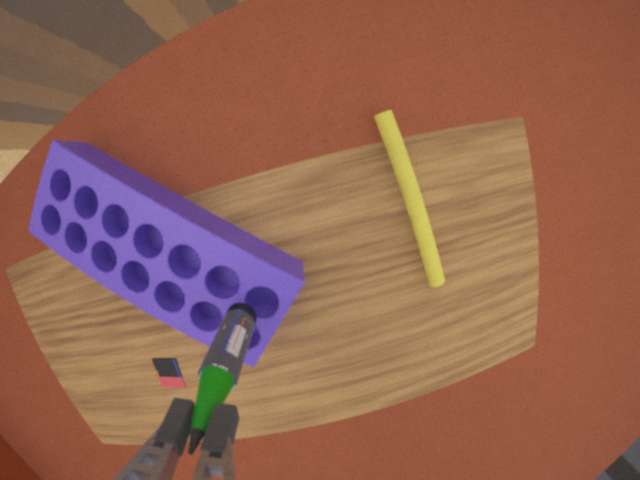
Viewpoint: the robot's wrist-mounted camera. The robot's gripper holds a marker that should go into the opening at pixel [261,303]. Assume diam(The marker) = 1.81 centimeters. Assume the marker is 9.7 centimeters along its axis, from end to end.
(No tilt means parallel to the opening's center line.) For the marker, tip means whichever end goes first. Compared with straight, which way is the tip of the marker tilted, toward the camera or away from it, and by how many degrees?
Toward the camera, 6°

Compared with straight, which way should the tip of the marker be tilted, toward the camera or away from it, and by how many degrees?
Away from the camera, 6°

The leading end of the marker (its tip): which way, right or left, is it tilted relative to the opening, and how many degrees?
Right, 2°

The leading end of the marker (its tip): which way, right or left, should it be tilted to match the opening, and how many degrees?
Left, 2°

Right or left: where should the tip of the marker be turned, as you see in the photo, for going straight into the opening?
left

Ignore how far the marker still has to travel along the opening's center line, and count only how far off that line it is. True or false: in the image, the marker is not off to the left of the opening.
False

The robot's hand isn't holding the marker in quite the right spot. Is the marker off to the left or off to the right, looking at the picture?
It's off to the left.

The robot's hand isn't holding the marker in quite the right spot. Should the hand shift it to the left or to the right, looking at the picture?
It should shift it to the right.

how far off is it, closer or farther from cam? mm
farther, 6.6 mm

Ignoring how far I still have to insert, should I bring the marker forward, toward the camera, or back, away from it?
I should bring it forward.

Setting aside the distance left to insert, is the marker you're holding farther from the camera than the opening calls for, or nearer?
Farther
